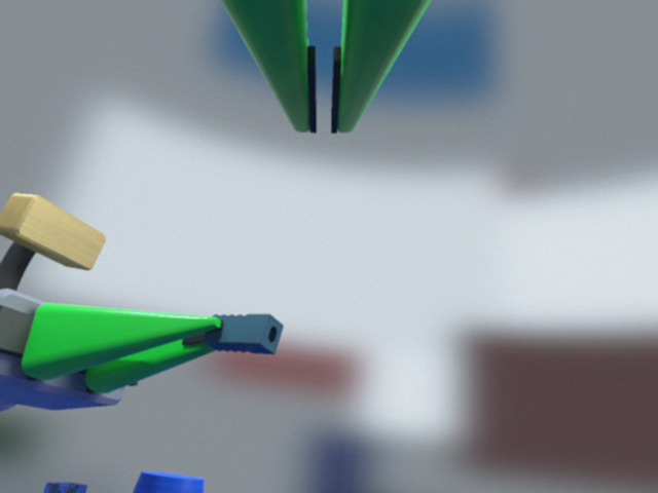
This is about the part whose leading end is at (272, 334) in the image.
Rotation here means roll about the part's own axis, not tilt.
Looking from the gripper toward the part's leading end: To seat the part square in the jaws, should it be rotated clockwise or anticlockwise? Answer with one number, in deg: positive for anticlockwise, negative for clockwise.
-8
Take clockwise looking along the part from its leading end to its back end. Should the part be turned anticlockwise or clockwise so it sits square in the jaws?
Anticlockwise
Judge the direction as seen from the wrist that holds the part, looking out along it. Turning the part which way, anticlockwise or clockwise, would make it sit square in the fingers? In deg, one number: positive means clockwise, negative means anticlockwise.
8
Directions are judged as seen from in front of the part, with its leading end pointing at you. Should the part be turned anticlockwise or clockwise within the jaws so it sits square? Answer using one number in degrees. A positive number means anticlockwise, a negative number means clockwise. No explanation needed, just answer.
8
